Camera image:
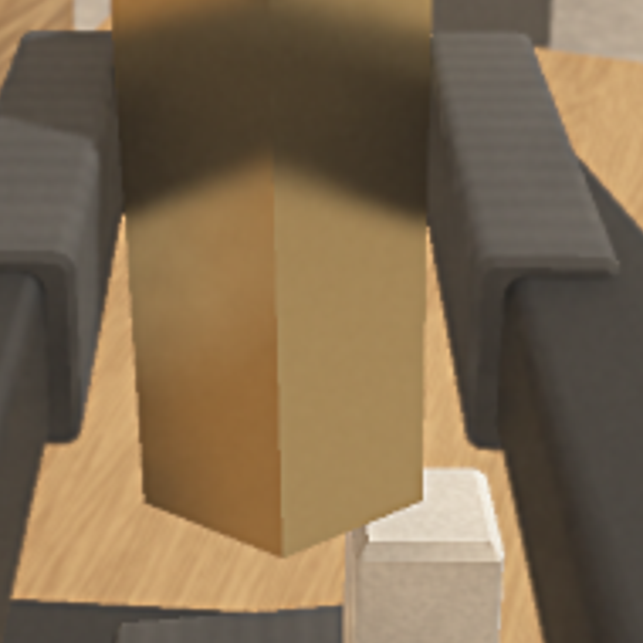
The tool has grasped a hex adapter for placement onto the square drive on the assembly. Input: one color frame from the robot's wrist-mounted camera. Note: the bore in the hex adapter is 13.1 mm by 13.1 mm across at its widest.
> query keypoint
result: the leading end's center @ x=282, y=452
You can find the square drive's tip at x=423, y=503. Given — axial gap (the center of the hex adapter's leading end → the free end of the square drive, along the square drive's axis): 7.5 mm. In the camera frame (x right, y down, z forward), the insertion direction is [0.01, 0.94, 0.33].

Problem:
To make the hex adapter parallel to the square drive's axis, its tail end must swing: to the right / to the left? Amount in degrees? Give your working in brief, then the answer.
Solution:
Leading end at x=282, y=452
30 mm back along its center line: x=274, y=140
If it were straight, that would be at x=284, y=126
The difference has a component of 8.1 px to the left
At about 12.83 px/mm, that's 8.1 / 12.83 = 0.6 mm
Its tail end leans asin(0.6 / 30) = 1° that way, so its leading end points to the right
So: 1° right
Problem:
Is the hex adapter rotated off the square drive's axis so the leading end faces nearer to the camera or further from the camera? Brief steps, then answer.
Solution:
Leading end at x=282, y=452
30 mm back along its center line: x=274, y=140
If it were straight, that would be at x=284, y=126
The difference has a component of 12.5 px nearer to the camera
At about 5.24 px/mm, that's 12.5 / 5.24 = 2.4 mm
Its tail end leans asin(2.4 / 30) = 5° that way, so its leading end points further from the camera
So: Further
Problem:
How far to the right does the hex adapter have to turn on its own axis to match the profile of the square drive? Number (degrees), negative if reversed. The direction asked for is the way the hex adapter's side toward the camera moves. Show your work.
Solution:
Across its leading end, its midline runs from x=149, y=453 to x=416, y=452
Matched to the square drive, that would run from x=149, y=456 to x=415, y=449
So it's rolled about 1° to the left
So: 1
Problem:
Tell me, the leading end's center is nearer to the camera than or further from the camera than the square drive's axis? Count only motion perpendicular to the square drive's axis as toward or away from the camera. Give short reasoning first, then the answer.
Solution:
Leading end at x=282, y=452, square drive at x=423, y=503
Gap along the axis ≈ 7.5 mm
Pushed straight on, it lands at x=281, y=527
Its miss has a component of 30.6 px nearer to the camera
Scale that way ≈ 7.12 px/mm
Offset = 30.6 / 7.12 = 4.3 mm
So: Nearer
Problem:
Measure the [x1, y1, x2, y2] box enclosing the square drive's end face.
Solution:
[358, 467, 492, 542]
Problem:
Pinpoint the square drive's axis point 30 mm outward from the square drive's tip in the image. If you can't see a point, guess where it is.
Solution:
x=435, y=194
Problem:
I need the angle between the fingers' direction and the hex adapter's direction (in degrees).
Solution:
86
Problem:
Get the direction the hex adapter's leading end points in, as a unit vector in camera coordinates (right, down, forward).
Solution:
[0.04, 0.91, 0.40]
